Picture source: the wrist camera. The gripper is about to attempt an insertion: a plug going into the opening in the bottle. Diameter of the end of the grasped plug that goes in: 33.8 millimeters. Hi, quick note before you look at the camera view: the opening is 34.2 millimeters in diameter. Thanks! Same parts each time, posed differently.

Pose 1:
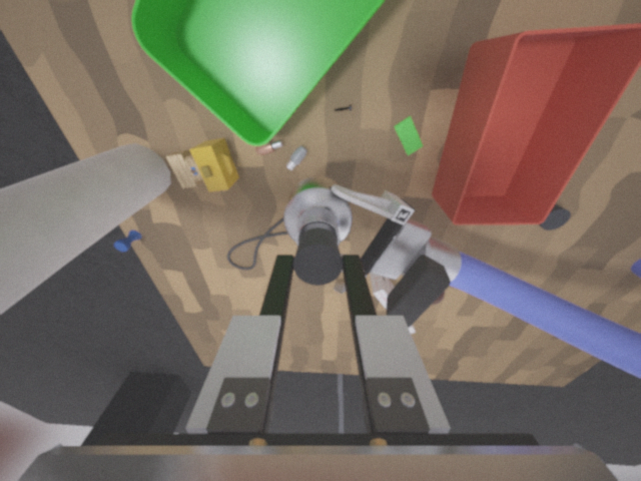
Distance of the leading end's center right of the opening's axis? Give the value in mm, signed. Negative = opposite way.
0

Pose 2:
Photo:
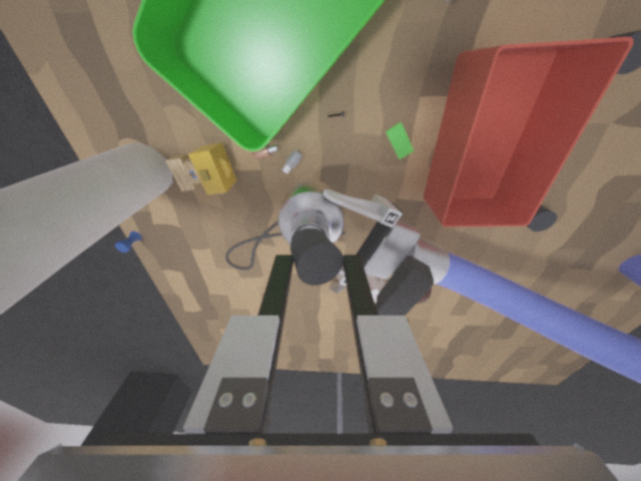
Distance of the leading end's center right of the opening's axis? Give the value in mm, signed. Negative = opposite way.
-1
